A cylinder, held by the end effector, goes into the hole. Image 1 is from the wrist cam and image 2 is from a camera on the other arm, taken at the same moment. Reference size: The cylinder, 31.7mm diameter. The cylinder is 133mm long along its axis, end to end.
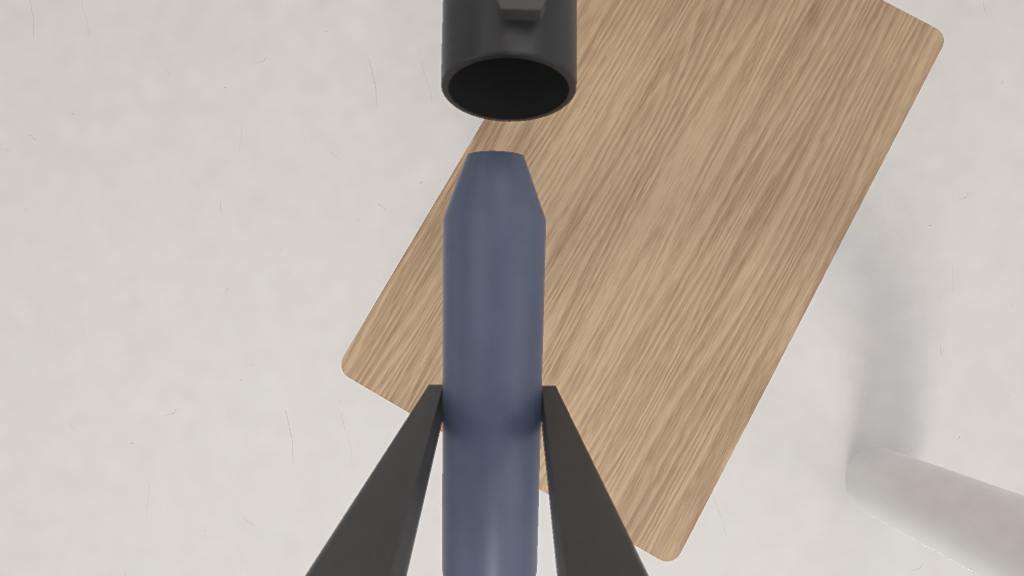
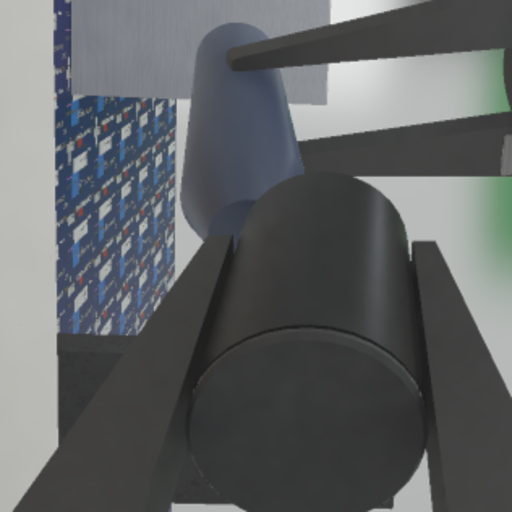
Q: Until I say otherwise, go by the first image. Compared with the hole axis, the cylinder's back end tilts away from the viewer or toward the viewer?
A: away
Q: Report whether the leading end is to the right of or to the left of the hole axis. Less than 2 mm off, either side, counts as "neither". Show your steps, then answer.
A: Leading end at (495, 156), hole at (508, 92)
Gap along the axis ≈ 10.7 mm
Pushed straight in, it lands at (496, 122)
Its miss has a component of 12.1 px to the left
Scale that way ≈ 3.5 px/mm
Offset = 12.1 / 3.5 = 3.5 mm
So: left
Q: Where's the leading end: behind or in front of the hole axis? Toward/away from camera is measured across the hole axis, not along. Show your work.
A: The first image: leading end at (495, 156), hole at (508, 92)
The second image: leading end at (247, 234), hole at (324, 246)
Let g be the gap along the axis, d the offset away from the first image's camera, and s the offset to the right in the first image
s ≈ -3.5 mm
In the first image it looks 17.8 mm out along the axis: 0.89 g + 0.46 d + 0.01 s = 17.8
In the second image it looks -17.7 mm across the axis (right is positive): -1.0 d - 0.08 s = -17.7
Solving: g = 10.7 mm, d = 18.0 mm
So: behind
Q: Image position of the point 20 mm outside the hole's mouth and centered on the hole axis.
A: (507, 166)
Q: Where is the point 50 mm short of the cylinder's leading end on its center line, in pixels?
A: (493, 318)
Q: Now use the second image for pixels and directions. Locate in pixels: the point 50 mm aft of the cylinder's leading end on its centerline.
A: (241, 145)
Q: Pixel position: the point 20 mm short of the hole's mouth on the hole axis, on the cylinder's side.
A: (328, 201)
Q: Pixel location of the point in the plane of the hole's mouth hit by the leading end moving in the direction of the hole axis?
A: (239, 260)
